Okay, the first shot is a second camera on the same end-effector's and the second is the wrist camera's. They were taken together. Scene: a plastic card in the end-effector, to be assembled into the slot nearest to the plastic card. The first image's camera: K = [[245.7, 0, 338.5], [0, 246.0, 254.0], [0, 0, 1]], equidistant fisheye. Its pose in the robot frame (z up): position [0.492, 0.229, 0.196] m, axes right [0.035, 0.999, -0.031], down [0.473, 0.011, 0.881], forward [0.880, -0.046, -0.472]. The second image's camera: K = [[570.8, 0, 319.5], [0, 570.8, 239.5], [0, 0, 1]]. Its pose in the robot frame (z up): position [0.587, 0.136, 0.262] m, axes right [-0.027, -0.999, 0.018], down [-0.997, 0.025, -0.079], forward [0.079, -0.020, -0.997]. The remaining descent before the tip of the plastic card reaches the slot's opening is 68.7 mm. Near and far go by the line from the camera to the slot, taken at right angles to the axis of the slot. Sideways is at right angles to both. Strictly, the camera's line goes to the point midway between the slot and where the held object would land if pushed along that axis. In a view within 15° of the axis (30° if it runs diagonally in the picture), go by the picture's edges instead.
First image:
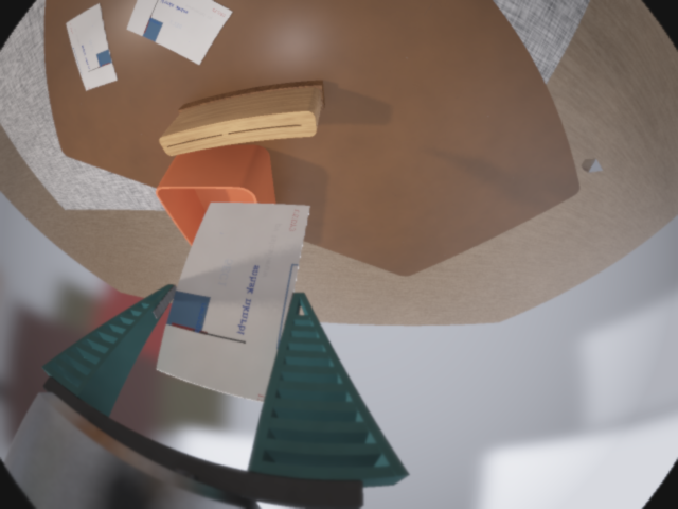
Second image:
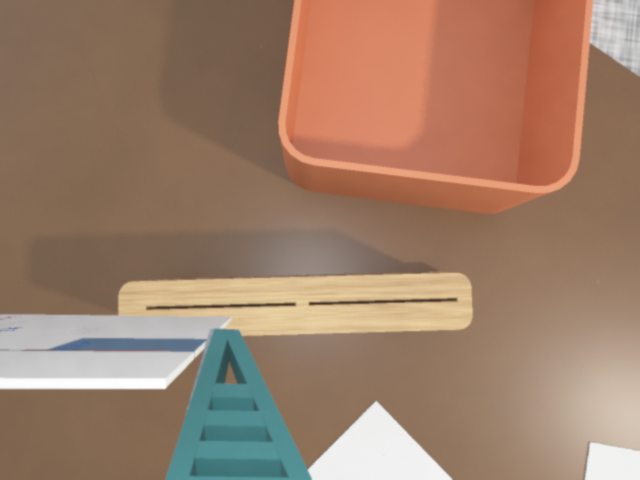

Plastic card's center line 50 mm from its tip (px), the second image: [32, 340]

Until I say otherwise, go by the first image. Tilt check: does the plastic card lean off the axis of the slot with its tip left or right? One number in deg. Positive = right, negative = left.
3.5
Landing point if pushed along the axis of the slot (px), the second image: [182, 306]
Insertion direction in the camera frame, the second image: [-0.02, 0.08, 1.00]
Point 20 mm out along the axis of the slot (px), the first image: [255, 145]

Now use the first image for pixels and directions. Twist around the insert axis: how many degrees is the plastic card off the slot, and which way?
2.5°, clockwise

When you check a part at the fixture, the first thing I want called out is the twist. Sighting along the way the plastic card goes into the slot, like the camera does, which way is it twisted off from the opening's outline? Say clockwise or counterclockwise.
clockwise
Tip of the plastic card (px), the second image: [119, 317]
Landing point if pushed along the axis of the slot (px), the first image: [282, 127]
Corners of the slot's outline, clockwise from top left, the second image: [148, 306], [292, 302], [292, 305], [148, 309]
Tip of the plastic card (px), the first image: [256, 203]

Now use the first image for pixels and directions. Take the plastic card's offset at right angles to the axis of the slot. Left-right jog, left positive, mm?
12 mm

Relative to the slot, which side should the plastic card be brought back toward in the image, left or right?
Left
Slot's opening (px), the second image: [220, 306]
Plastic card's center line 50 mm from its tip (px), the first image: [226, 300]
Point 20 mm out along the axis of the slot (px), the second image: [211, 308]
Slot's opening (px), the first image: [262, 128]

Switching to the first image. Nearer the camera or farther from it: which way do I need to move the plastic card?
Farther from it.

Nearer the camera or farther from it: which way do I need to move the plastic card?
Farther from it.
